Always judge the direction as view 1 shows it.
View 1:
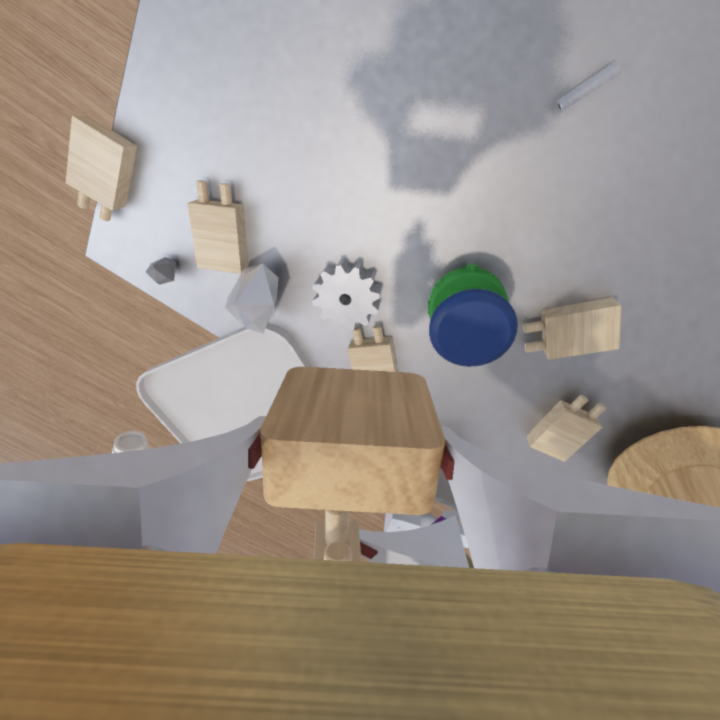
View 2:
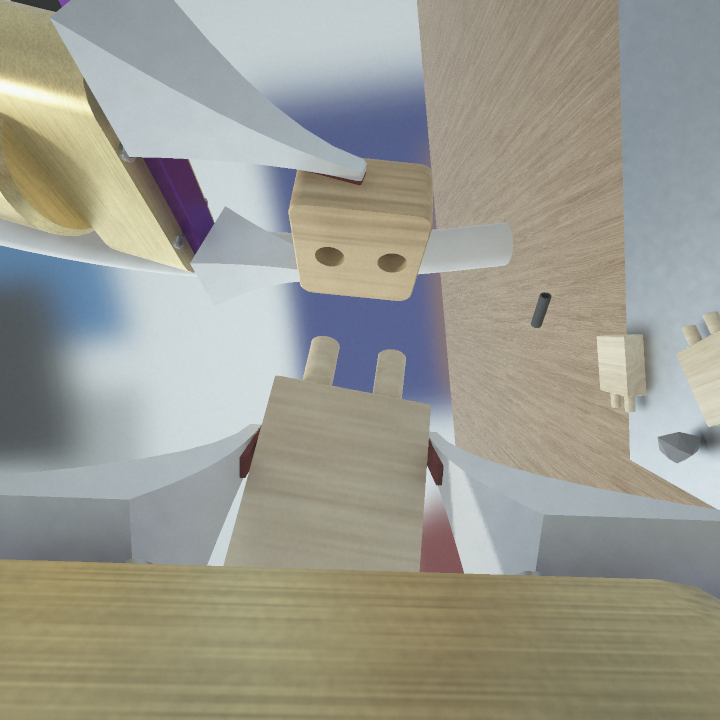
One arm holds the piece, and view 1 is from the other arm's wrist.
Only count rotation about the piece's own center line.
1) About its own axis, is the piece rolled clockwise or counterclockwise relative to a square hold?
Counterclockwise

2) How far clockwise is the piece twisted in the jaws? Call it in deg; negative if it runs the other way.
-5
